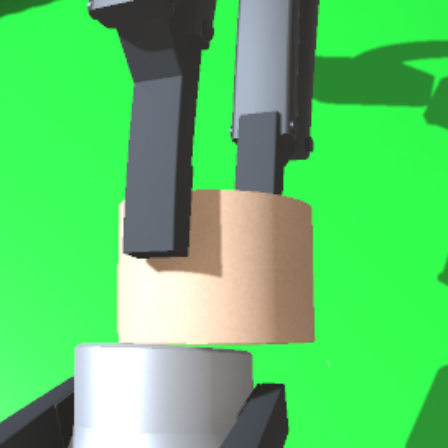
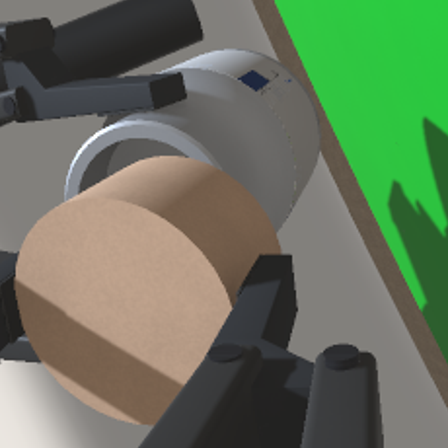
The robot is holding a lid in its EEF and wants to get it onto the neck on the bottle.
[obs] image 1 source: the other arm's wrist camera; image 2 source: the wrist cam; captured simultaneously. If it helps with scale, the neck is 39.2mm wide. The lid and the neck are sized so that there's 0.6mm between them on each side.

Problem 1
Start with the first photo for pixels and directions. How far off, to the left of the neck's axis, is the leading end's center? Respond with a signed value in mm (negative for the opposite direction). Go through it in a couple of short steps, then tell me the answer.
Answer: Leading end at (216, 343), neck at (164, 349)
Gap along the axis ≈ 1.9 mm
Pushed straight on, it lands at (216, 351)
Its miss has a component of 52.4 px to the right
Scale that way ≈ 4.52 px/mm
Offset = 52.4 / 4.52 = 11.6 mm
Final answer: -11.6

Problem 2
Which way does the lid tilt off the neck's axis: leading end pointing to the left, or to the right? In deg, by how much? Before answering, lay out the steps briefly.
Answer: Leading end at (216, 343)
20 mm back along its center line: (215, 253)
If it were straight, that would be at (218, 254)
The difference has a component of 3.5 px to the left
At about 4.4 px/mm, that's 3.5 / 4.4 = 0.8 mm
Its tail end leans asin(0.8 / 20) = 2° that way, so its leading end points to the right
Final answer: Right, 2°

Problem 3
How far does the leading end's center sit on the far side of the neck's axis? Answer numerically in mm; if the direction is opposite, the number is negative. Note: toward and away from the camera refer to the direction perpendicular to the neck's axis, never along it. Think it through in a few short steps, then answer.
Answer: The first photo: leading end at (216, 343), neck at (164, 349)
The second photo: leading end at (182, 258), neck at (146, 213)
Let g be the gap along the axis, d the offset away from the first photo's camera, and s the offset to the right in the first photo
s ≈ 11.6 mm
In the first photo it looks 1.8 mm out along the axis: 1.0 g - 0.04 d = 1.8
In the second photo it looks 0.7 mm out along the axis: 0.46 g - 0.87 d + 0.15 s = 0.7
Solving: g = 1.9 mm, d = 2.2 mm
Final answer: 2.2

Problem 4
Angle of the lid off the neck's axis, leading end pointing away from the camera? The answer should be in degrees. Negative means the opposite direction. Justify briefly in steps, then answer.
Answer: Leading end at (216, 343)
20 mm back along its center line: (215, 253)
If it were straight, that would be at (218, 254)
The difference has a component of 1.2 px nearer to the camera
At about 0.83 px/mm, that's 1.2 / 0.83 = 1.4 mm
Its tail end leans asin(1.4 / 20) = 4° that way, so its leading end points further from the camera
Final answer: 4
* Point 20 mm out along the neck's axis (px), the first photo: (167, 258)
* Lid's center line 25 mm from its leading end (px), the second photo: (131, 306)
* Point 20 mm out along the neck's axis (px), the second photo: (110, 245)
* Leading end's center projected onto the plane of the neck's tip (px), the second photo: (185, 255)
